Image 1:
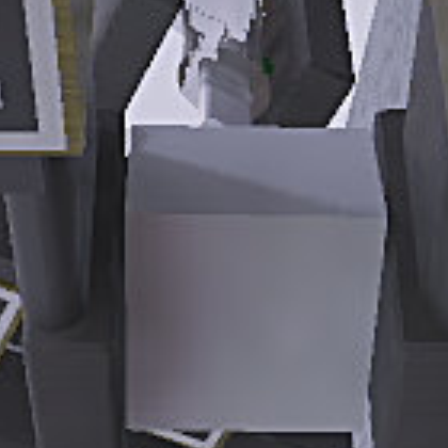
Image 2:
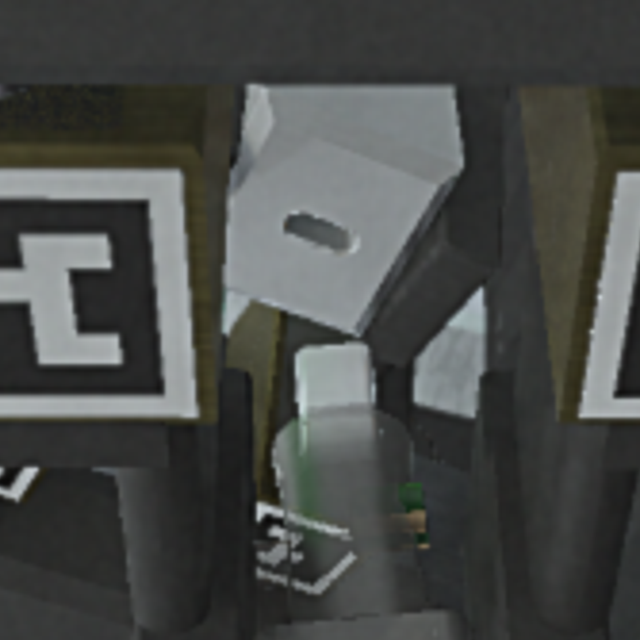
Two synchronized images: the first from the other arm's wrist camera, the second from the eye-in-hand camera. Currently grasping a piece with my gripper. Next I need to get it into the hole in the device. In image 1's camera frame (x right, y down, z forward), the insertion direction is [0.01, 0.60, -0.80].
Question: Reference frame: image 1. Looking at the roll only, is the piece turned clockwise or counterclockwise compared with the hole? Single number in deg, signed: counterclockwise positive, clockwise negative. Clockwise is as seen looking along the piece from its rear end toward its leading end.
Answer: +29

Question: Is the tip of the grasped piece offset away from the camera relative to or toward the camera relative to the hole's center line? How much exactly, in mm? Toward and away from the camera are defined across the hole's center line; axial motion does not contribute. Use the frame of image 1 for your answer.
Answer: Away, 4.6 mm

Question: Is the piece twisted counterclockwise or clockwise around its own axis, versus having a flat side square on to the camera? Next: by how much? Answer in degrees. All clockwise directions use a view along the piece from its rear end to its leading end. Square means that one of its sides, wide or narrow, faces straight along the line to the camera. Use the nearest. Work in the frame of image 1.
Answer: Counterclockwise, 33°

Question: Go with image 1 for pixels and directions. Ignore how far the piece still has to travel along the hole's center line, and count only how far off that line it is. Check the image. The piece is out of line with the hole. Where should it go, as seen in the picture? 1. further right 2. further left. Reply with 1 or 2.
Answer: 1

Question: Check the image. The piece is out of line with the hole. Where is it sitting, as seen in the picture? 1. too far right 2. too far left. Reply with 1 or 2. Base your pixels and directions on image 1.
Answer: 2

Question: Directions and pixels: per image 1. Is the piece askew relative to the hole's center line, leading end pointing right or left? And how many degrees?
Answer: 0°

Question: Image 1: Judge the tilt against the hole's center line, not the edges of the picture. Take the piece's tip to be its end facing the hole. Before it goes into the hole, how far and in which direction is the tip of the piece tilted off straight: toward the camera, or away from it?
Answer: 4° toward the camera
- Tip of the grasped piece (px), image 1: (226, 135)
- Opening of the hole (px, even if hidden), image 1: (252, 223)
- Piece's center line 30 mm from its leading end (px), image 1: (221, 27)
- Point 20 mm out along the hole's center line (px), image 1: (246, 116)
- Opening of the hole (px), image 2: (321, 234)
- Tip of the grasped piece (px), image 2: (332, 354)
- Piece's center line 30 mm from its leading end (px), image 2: (356, 593)
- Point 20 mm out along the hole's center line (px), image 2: (327, 367)
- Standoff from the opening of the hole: 24.3 mm
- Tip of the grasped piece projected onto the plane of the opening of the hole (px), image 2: (324, 190)
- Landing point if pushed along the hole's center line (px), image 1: (230, 264)
